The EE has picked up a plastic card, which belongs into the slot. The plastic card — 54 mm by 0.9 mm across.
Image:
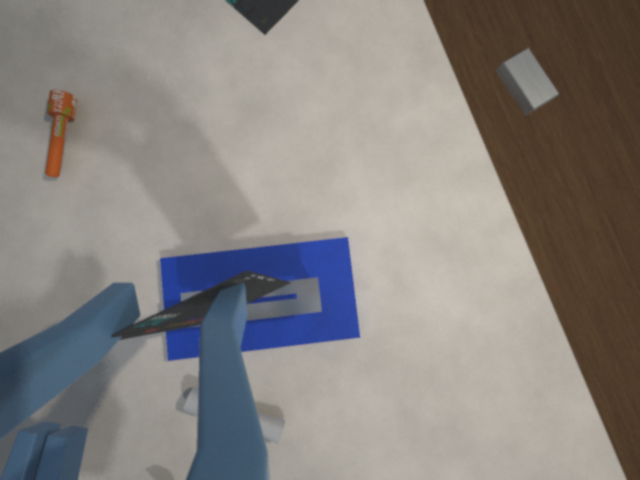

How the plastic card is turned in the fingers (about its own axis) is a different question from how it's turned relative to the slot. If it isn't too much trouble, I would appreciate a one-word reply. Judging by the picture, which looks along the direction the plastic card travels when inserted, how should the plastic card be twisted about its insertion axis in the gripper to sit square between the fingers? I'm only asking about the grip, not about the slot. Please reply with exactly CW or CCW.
CW
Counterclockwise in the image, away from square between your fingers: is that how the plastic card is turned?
Yes
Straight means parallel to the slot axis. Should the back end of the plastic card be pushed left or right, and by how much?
Right, 6.0°
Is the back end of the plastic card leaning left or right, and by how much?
Left, 6.0°
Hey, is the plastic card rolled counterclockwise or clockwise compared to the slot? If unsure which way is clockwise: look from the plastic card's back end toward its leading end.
counterclockwise
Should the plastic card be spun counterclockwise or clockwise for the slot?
Clockwise
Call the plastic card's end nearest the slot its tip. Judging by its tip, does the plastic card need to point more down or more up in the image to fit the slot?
up
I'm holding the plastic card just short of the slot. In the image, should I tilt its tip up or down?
Up
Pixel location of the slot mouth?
[250, 301]
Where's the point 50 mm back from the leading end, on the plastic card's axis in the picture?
[214, 304]
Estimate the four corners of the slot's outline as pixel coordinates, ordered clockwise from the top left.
[203, 304], [296, 293], [297, 298], [203, 309]
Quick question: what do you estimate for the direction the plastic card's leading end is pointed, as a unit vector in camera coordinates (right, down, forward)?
[0.08, 0.16, 0.98]
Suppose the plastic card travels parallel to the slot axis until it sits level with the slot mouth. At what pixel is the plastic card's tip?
[251, 301]
